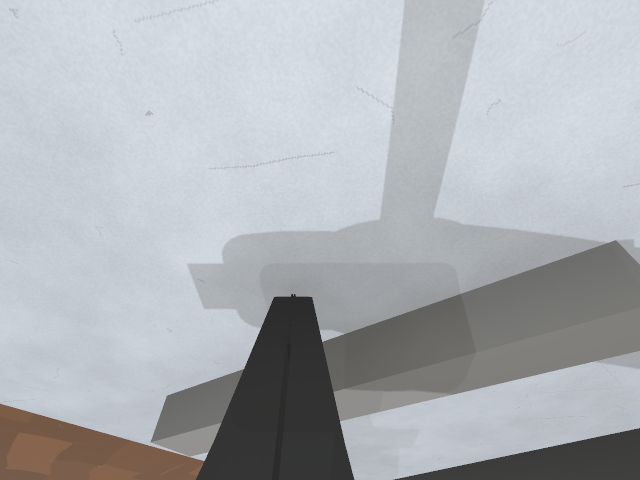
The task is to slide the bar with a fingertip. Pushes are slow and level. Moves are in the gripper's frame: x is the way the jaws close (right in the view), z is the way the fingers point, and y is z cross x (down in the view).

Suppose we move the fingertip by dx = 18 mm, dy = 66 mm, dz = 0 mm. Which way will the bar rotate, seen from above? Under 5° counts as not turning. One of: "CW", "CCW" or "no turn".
CCW

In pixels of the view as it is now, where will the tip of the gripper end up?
[339, 393]

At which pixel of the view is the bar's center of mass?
[346, 377]

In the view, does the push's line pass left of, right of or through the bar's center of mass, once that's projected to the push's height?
Left of it
